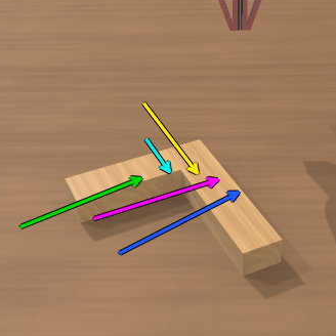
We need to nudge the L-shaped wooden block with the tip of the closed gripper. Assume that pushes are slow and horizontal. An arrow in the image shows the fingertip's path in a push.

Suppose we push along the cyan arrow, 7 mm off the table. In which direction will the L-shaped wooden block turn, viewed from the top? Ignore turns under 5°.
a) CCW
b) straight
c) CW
b
